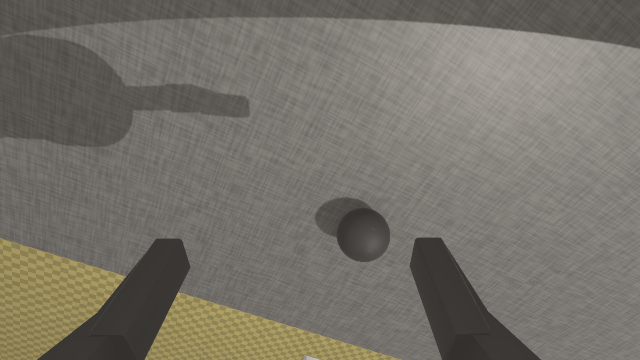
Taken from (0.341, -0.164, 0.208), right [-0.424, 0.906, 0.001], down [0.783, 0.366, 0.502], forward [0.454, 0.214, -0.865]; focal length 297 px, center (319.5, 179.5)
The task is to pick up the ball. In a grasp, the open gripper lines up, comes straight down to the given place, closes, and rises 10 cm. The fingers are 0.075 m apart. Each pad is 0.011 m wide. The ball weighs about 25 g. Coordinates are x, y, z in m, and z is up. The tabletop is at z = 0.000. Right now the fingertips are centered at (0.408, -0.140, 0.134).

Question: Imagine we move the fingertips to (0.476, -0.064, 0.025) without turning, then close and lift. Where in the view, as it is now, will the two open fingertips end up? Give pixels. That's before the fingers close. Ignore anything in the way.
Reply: (315, 242) and (407, 242)

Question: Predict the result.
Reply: It's held firmly, and lifts cleanly.

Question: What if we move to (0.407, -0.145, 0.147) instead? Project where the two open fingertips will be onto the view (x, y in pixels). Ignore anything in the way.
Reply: (153, 277) and (411, 276)
